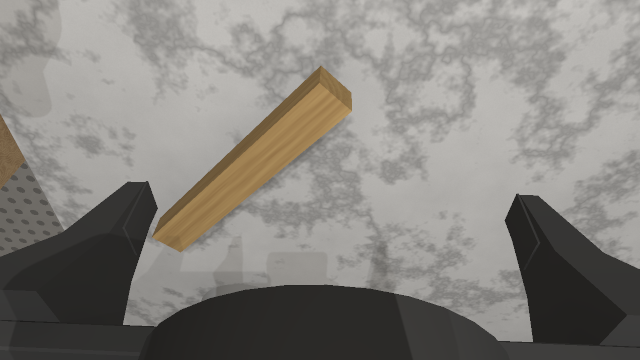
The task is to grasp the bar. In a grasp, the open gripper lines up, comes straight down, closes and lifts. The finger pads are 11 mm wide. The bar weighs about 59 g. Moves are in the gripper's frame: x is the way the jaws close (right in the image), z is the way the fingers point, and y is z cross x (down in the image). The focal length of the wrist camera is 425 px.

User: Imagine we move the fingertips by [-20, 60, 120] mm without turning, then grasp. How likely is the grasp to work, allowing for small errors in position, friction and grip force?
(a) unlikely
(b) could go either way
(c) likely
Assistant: b
